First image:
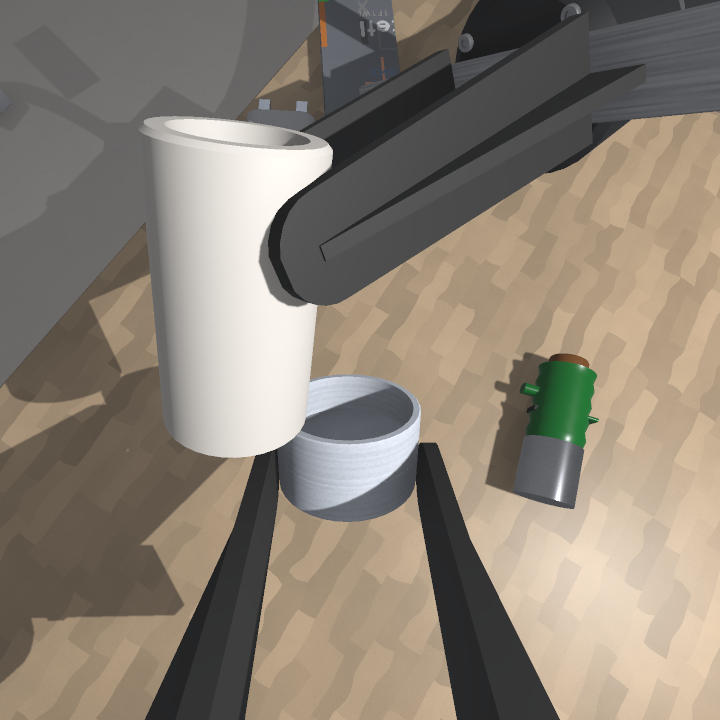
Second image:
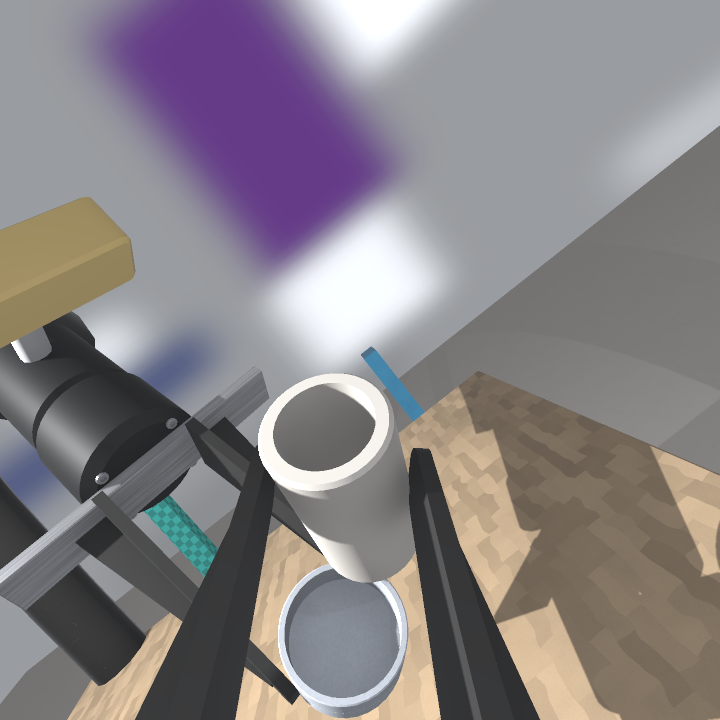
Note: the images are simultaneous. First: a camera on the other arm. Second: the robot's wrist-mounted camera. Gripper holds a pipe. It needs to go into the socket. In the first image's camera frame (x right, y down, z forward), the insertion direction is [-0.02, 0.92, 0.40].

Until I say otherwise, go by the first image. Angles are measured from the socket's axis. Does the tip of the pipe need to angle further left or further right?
Further right
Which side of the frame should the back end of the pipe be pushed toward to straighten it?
Left
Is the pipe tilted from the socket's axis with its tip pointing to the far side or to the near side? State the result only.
Far side
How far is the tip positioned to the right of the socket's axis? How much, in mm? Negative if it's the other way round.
-29.4
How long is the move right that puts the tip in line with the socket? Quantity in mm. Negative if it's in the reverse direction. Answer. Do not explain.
29.4
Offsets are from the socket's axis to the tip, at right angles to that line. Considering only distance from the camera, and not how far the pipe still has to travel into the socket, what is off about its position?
It is too close to the camera
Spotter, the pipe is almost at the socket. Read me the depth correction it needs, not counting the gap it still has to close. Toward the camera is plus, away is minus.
-8.1 mm
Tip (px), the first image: (237, 409)
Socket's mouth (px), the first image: (348, 404)
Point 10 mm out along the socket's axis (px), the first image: (348, 372)
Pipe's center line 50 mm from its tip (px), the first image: (239, 211)
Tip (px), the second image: (369, 529)
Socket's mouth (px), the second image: (343, 627)
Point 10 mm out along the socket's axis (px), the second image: (341, 618)
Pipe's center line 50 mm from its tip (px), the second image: (337, 454)
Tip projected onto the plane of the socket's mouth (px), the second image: (369, 535)
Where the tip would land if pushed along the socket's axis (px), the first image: (238, 425)
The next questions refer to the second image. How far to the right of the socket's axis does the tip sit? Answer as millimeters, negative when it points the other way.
10.3
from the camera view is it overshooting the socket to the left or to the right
to the right
